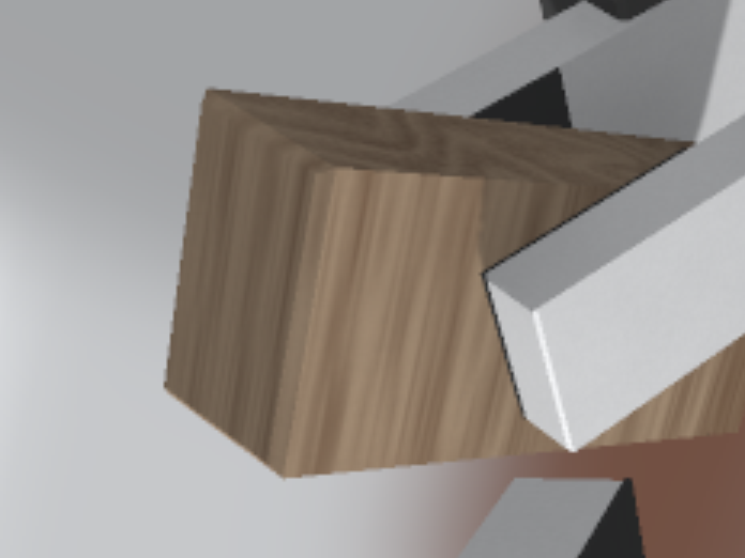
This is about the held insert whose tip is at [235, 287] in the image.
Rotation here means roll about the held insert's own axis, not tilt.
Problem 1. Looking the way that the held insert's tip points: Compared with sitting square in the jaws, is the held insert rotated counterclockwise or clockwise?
Clockwise

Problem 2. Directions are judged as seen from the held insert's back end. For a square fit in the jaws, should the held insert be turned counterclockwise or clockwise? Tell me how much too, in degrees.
Counterclockwise, 2.9°

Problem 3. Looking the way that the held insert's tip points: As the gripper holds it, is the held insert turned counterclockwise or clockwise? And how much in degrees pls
Clockwise, 2.9°
